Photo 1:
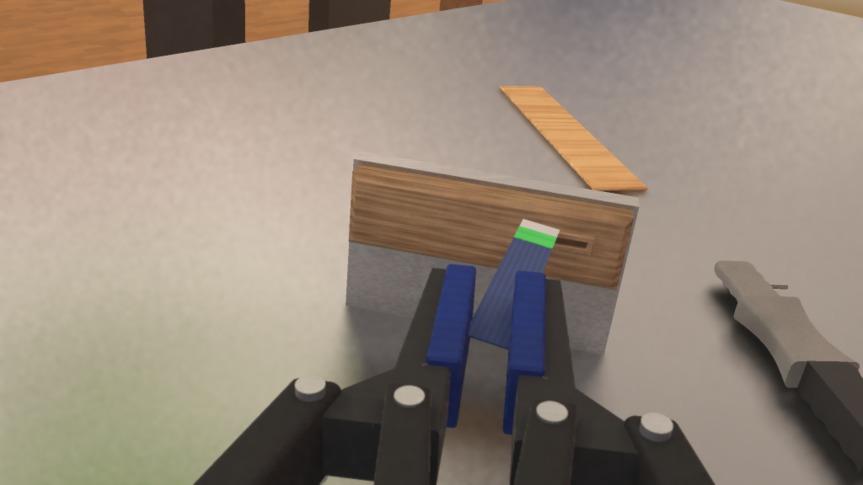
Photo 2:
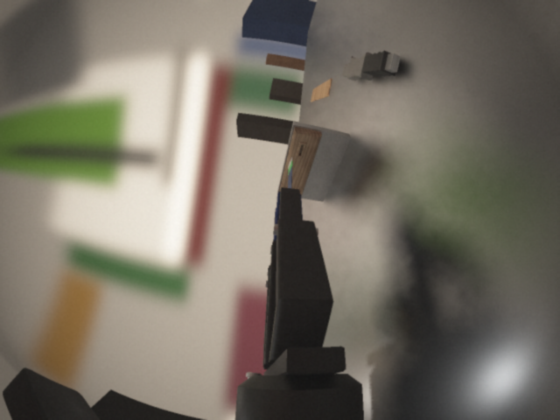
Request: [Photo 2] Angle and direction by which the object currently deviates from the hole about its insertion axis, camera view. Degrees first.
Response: 4.5° clockwise
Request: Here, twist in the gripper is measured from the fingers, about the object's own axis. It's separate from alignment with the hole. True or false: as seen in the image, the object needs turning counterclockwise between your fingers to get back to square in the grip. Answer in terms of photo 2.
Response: True
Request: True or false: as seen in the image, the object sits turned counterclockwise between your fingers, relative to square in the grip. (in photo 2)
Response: False
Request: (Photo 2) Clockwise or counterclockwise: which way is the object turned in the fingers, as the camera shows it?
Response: clockwise
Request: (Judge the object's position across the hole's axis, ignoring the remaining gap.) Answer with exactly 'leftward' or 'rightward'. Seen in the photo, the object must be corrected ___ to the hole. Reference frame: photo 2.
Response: rightward
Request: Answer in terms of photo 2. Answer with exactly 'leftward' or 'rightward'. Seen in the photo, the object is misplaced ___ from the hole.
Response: leftward
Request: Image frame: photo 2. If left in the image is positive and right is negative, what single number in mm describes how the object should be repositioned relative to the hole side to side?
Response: -8 mm
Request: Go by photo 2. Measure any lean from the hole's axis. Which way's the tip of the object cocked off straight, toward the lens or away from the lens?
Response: Toward
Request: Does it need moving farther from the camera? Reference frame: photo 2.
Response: No.
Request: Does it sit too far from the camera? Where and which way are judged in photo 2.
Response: Yes.
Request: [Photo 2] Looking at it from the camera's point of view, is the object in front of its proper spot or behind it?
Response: behind
